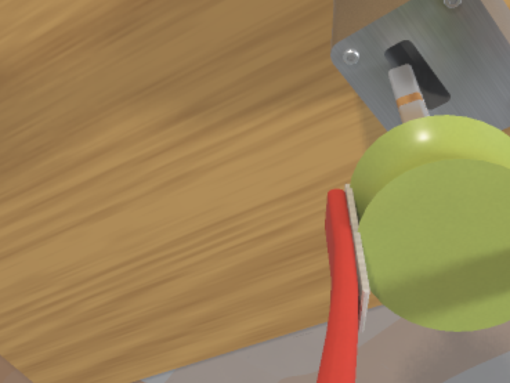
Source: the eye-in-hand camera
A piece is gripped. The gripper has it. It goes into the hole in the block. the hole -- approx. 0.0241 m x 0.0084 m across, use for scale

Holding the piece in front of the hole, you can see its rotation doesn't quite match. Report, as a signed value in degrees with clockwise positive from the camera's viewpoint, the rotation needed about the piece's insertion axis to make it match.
-14 degrees
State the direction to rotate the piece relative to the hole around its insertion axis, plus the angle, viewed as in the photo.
counterclockwise, 14°
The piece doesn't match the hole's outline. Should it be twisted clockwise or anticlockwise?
anticlockwise
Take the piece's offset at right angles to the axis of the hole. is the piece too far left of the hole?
yes
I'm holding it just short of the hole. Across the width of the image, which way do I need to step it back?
To the right.
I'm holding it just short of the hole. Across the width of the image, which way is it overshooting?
To the left.
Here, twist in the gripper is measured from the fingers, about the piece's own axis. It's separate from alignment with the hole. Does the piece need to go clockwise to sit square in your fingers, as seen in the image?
Yes
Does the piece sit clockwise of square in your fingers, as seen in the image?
No
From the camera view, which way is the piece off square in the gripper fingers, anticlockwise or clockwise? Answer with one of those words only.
anticlockwise
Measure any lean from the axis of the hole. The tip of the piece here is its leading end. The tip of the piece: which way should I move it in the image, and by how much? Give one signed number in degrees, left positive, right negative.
-7°
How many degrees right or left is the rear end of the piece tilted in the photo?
7° right.
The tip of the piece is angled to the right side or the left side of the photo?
It is angled to the left side.
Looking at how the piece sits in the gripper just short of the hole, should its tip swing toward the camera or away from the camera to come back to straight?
Its tip should swing 3° away from the camera.
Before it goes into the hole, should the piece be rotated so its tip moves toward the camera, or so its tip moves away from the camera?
It should be rotated so its tip moves away from the camera.
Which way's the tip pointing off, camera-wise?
Toward the camera.
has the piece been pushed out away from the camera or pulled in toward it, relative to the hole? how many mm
pushed out away from the camera, 5.3 mm
